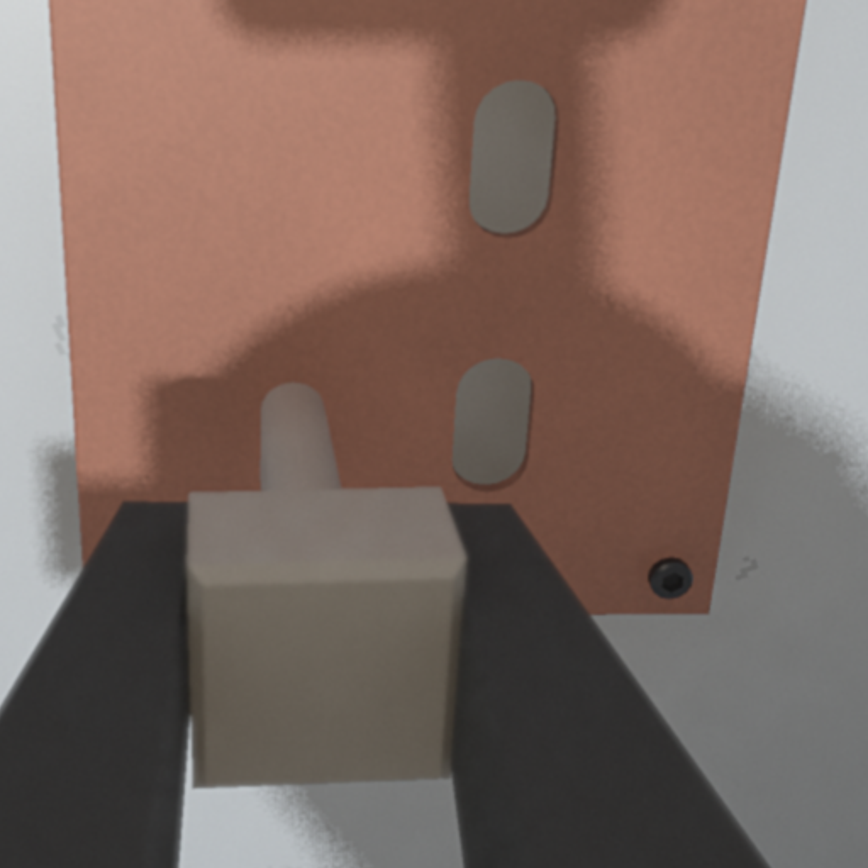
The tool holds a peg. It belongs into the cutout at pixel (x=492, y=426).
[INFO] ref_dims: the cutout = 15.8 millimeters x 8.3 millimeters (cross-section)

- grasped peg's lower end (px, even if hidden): (291, 443)
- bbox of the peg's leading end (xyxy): [265, 385, 319, 499]
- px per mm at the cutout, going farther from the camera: 8.4
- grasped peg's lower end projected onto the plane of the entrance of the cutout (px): (290, 415)
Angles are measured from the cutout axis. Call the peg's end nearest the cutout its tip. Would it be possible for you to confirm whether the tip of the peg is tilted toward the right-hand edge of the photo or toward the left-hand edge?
It is tilted toward the left-hand edge.
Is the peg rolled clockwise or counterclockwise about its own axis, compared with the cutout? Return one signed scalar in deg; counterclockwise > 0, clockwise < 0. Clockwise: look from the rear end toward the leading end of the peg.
0
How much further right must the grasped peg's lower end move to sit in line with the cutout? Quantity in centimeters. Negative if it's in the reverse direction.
2.06
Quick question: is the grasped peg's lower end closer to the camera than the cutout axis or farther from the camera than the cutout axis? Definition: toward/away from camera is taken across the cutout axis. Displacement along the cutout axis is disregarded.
closer
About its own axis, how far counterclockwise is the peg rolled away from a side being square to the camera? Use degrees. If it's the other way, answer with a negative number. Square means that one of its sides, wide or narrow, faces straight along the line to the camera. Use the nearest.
-8
